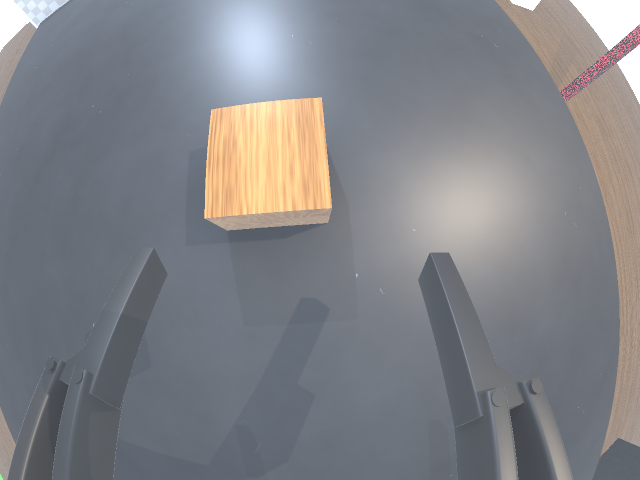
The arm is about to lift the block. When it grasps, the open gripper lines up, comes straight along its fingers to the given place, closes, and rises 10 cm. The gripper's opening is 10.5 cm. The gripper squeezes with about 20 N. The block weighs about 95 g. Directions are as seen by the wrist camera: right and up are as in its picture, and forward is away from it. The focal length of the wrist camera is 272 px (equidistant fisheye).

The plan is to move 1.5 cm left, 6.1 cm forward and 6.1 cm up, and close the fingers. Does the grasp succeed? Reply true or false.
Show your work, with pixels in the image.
Open fingertips: [197, 159] and [361, 157]
Their height above the table: 1.2 cm
Way in: clear.
The fingers overlap it by 4.9 cm from their tips.
Width at the pads: 6.5 cm
Once gripped, the pads press on it head-on.
Weight: about 95 g
Center of mass: [270, 165]
The pads can hold that.
Answer: true

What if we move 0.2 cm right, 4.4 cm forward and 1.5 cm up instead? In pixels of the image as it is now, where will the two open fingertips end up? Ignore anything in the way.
[206, 230] and [396, 233]

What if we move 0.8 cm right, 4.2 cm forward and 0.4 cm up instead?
[214, 248] and [408, 251]
